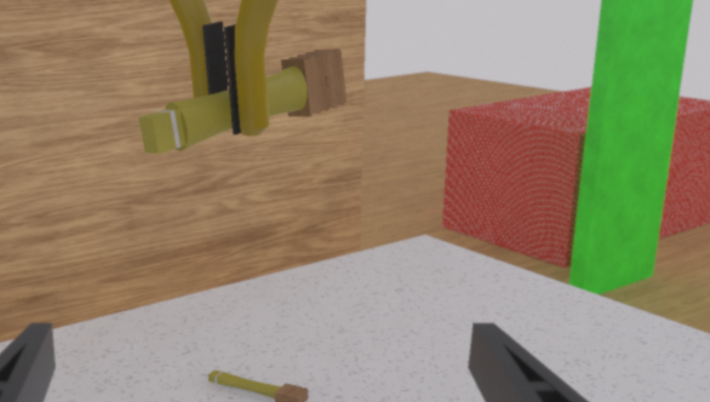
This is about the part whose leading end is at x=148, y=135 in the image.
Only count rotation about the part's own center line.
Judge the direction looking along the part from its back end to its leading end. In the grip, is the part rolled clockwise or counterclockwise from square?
clockwise
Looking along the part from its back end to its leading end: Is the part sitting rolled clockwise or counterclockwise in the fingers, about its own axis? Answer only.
clockwise
